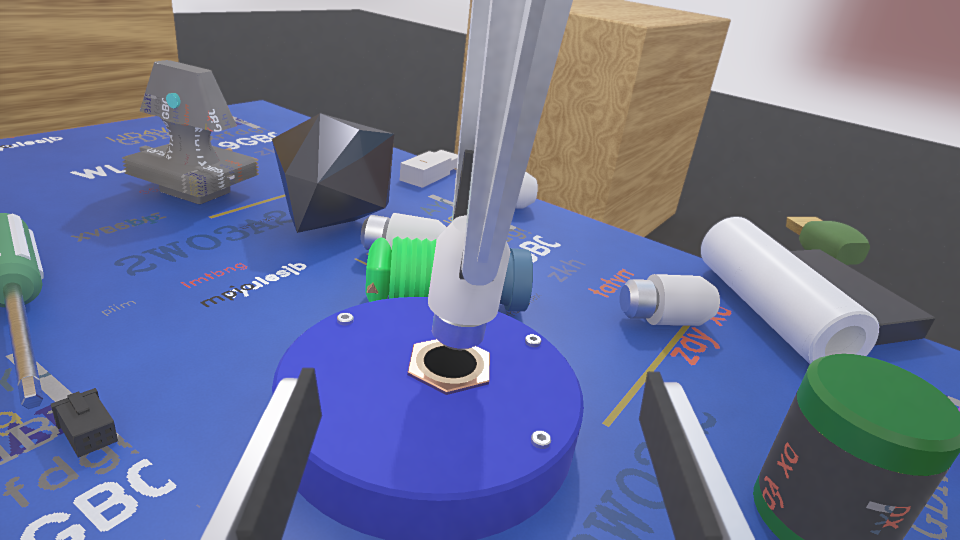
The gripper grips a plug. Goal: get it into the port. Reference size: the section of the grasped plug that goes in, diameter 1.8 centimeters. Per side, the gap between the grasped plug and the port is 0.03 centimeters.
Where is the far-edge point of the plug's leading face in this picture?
[457, 328]
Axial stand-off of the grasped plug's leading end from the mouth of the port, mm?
8 mm
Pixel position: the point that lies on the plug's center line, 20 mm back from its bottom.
[465, 289]
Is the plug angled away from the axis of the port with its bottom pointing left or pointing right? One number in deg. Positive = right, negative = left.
-3
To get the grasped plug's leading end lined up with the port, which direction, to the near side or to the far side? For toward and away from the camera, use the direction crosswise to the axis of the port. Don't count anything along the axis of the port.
near side
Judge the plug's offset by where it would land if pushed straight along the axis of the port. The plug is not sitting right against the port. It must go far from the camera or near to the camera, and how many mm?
Near to the camera, by 2 mm.
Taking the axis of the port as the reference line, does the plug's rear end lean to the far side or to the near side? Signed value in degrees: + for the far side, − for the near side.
0
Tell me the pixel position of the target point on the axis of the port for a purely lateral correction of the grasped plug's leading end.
[452, 342]
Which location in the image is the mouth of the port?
[450, 361]
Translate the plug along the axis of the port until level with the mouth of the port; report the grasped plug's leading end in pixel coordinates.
[454, 357]
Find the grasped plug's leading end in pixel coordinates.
[456, 339]
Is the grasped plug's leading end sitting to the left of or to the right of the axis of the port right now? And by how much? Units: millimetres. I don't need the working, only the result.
right, 1 mm
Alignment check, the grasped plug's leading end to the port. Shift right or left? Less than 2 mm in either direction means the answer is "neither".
neither
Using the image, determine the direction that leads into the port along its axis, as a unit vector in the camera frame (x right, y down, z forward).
[-0.12, 0.87, 0.47]
